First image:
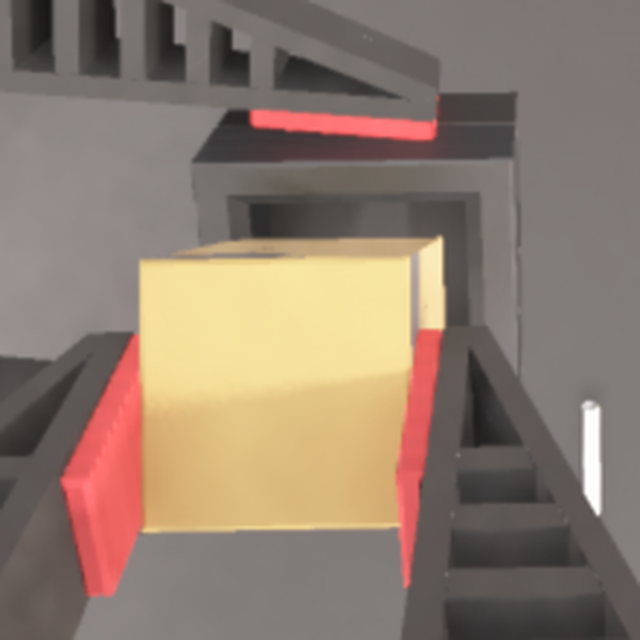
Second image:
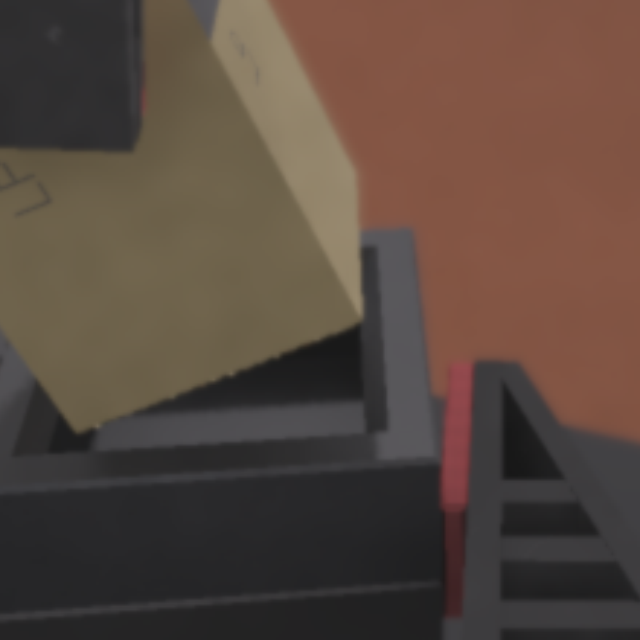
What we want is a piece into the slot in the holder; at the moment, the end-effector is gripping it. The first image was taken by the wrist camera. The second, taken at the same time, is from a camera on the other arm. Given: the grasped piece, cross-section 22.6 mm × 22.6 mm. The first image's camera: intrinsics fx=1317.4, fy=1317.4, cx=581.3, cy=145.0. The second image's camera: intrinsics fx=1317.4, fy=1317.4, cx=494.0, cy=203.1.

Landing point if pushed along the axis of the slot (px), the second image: (236, 350)
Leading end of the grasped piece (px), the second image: (230, 296)
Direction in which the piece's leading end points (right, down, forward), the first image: [-0.02, 0.02, 1.00]
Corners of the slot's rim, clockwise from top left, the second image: (92, 271), (358, 256), (363, 418), (41, 439)
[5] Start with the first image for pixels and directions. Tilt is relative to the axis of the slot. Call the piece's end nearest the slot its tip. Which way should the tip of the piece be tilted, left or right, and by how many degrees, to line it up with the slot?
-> Left, 7 degrees
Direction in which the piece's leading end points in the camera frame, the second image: [0.36, 0.80, 0.49]
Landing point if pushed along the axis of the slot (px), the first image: (345, 321)
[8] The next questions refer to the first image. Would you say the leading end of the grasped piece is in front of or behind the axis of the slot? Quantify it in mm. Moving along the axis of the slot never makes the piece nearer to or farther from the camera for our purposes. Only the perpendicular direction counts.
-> Behind, 2.2 mm
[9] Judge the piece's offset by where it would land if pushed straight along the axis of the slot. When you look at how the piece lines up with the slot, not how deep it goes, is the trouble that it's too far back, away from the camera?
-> Yes
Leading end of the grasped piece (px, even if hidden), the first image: (338, 344)
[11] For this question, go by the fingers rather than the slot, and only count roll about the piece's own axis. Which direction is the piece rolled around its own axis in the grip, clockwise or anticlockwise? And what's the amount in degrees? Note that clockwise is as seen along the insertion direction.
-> 0°
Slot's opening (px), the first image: (361, 306)
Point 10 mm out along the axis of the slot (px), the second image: (204, 233)
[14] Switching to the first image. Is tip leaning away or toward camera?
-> away
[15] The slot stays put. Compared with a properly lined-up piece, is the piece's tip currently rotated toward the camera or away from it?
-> The tip is rotated 21° away from the camera.
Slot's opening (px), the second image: (216, 338)
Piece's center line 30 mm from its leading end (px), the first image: (280, 390)
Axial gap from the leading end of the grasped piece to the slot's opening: 5.2 mm
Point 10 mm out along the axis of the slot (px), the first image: (348, 351)
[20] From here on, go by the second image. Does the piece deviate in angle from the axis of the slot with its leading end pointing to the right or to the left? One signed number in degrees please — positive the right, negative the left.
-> 21
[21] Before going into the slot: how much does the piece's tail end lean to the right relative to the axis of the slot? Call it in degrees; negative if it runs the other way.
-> -21
